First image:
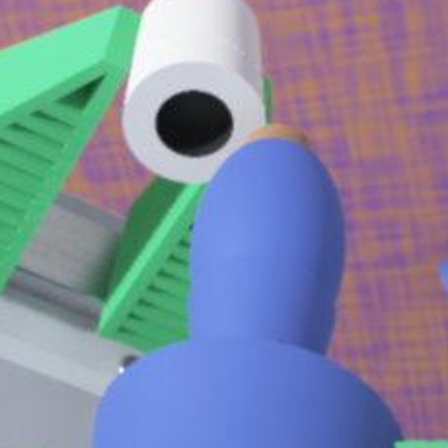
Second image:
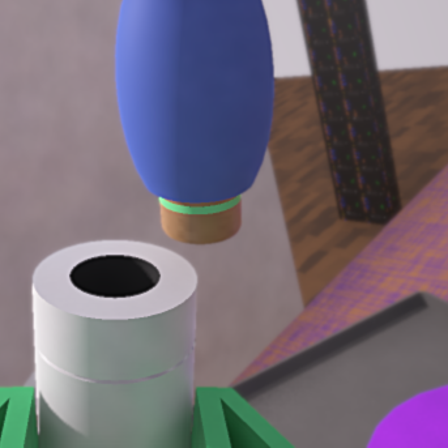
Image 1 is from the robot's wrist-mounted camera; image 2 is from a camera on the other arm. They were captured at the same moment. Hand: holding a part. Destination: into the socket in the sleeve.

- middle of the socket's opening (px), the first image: [194, 124]
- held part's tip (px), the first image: [277, 153]
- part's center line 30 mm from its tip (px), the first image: [258, 340]
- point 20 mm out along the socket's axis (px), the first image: [188, 227]
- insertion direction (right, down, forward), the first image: [0.03, -0.49, 0.87]
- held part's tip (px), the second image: [201, 226]
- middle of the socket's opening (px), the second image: [114, 274]
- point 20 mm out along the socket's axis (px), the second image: [114, 85]
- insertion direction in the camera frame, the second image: [0.00, 0.97, 0.26]
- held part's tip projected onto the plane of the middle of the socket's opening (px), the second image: [200, 260]
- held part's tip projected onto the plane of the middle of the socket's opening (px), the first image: [276, 135]
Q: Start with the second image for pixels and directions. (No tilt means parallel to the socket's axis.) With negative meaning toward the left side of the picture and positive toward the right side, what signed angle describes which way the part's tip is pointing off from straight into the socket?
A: +4.9°
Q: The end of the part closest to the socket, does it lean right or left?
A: It leans right.
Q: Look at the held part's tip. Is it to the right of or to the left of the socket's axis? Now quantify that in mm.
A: right, 9.0 mm
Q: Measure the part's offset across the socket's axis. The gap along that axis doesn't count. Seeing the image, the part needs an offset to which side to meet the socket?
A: The left
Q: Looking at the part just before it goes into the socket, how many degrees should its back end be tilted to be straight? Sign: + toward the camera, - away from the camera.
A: -3.7°
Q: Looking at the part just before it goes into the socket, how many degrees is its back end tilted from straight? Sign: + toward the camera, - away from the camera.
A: +3.7°
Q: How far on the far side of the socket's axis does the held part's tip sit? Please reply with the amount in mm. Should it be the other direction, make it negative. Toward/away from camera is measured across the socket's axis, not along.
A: 4.1
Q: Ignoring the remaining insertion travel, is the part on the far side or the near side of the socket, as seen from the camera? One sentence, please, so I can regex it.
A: It is on the far side.
